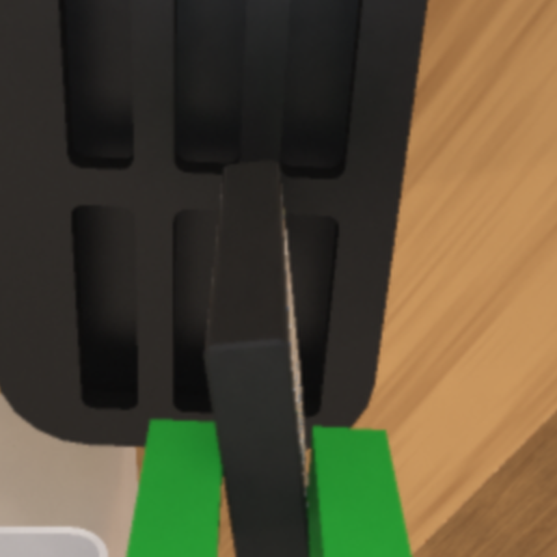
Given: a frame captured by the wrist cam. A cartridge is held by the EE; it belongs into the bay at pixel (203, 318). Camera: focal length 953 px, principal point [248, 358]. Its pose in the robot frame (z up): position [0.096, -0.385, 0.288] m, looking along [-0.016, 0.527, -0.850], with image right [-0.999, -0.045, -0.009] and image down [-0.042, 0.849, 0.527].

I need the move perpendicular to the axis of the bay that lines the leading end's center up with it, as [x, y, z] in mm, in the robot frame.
[9.9, 12.9, 0.0]

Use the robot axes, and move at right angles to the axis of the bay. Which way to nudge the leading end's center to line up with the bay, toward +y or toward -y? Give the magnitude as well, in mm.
+y, 12.9 mm

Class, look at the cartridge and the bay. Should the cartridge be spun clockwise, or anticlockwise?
clockwise

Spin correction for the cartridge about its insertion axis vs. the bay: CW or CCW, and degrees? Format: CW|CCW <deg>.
CW 9

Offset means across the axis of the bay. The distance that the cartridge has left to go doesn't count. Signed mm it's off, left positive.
-9.8 mm

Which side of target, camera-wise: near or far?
Near.

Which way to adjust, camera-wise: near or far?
Far.

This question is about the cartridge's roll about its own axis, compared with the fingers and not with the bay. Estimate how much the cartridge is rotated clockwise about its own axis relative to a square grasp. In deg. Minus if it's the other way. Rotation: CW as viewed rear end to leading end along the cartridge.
-9

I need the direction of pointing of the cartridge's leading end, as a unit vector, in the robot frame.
[0.00, 0.04, -1.00]

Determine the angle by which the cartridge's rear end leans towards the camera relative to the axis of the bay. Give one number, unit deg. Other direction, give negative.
2

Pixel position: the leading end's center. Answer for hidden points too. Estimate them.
[263, 277]

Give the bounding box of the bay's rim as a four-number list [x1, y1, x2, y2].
[172, 208, 237, 414]

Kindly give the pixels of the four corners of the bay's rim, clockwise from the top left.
[173, 208], [237, 211], [229, 414], [172, 411]

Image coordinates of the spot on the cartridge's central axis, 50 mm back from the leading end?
[265, 459]

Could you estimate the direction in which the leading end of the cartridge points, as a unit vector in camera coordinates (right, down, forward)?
[0.01, -0.49, 0.87]

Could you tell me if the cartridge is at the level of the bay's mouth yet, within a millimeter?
no

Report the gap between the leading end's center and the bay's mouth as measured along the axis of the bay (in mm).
8.7 mm

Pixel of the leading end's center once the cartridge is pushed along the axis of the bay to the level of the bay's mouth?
[263, 253]
